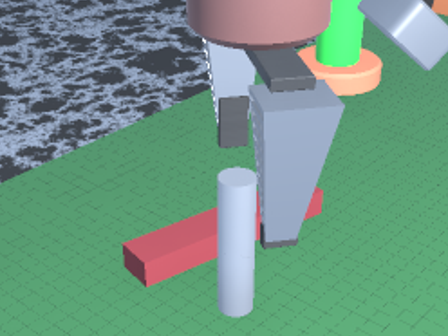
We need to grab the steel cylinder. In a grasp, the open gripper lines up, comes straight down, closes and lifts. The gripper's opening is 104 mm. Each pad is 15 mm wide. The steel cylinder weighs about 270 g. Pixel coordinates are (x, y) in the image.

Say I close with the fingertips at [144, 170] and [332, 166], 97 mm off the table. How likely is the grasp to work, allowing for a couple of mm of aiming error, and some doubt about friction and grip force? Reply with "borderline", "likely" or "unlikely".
unlikely
